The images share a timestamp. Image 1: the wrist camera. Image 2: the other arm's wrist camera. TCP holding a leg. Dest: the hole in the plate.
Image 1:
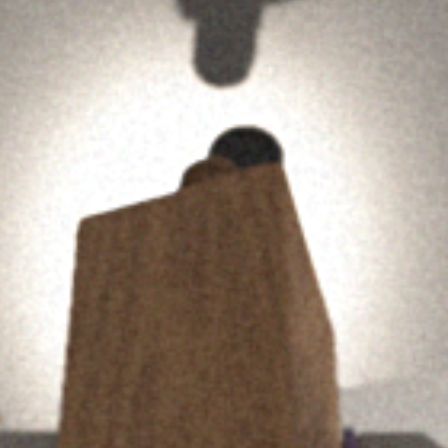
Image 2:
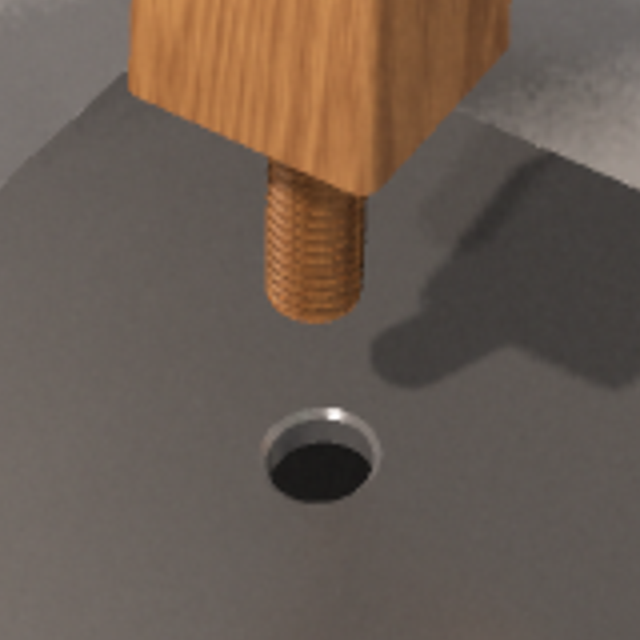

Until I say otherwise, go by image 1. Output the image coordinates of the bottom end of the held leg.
(209, 185)
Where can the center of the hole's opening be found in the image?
(245, 160)
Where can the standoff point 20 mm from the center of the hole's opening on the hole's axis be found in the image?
(242, 240)
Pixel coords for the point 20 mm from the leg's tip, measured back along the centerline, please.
(208, 265)
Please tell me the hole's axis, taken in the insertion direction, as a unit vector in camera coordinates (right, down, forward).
[0.03, -0.55, 0.84]
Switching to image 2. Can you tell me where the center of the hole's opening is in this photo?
(319, 455)
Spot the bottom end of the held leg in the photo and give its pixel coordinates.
(314, 291)
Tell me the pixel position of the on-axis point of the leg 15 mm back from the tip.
(318, 153)
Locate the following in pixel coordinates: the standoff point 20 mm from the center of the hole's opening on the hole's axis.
(304, 294)
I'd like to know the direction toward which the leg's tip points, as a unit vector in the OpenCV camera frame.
[-0.03, 0.62, 0.79]
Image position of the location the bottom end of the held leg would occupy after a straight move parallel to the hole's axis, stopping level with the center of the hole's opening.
(324, 405)
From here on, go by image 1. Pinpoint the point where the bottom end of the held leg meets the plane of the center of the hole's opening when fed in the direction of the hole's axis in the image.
(214, 131)
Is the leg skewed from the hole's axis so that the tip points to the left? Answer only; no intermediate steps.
Yes
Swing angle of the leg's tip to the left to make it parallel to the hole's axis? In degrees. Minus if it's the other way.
-2
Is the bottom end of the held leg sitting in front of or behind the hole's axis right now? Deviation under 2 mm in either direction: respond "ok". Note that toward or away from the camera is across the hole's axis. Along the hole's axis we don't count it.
In front
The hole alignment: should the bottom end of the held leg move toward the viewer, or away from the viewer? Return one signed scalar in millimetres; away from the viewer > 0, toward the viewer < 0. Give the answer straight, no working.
4
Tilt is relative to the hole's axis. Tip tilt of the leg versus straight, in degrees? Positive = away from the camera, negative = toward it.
+5°
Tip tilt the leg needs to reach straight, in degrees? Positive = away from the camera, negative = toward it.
-5°
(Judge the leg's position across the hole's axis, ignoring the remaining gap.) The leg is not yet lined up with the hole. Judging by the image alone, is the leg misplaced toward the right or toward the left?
Toward the left
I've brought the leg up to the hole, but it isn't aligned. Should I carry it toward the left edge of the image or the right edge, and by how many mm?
The right edge, 4 mm
